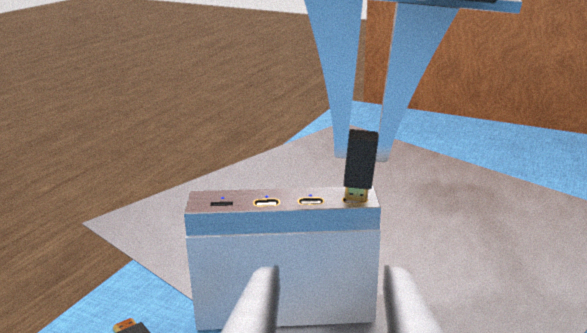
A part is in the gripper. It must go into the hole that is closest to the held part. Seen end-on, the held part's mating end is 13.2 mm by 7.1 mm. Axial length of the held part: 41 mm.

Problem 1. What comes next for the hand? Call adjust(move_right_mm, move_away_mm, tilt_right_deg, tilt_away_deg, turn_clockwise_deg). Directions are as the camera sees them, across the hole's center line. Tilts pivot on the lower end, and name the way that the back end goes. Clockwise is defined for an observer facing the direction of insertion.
adjust(-0.5, -1.0, -4, 7, -8)
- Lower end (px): [355, 197]
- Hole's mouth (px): [354, 199]
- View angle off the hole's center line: 62.1 degrees

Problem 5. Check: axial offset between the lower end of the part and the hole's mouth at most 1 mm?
Yes
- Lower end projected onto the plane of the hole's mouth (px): [355, 199]
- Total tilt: 8.2 degrees
